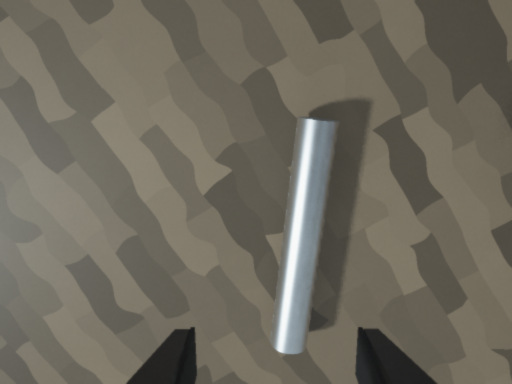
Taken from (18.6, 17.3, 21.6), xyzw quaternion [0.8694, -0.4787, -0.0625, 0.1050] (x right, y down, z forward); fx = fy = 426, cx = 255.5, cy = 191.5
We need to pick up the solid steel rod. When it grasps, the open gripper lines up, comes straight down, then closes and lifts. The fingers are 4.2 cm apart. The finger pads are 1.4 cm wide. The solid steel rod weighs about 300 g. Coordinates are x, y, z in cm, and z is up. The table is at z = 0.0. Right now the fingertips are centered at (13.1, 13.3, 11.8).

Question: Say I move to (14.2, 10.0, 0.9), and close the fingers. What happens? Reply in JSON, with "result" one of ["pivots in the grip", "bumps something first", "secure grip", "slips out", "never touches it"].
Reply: {"result": "bumps something first"}

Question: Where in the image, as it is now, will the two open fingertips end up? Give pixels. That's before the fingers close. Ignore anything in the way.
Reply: (293, 238) and (375, 238)

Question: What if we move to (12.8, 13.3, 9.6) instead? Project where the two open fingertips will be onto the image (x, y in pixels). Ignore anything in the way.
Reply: (201, 315) and (336, 315)

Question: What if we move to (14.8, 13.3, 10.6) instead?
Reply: (233, 280) and (383, 280)

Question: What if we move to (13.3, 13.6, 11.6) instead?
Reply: (191, 335) and (350, 335)

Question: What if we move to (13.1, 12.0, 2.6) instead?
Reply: (248, 247) and (336, 247)

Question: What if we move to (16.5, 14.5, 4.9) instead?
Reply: (238, 169) and (344, 168)
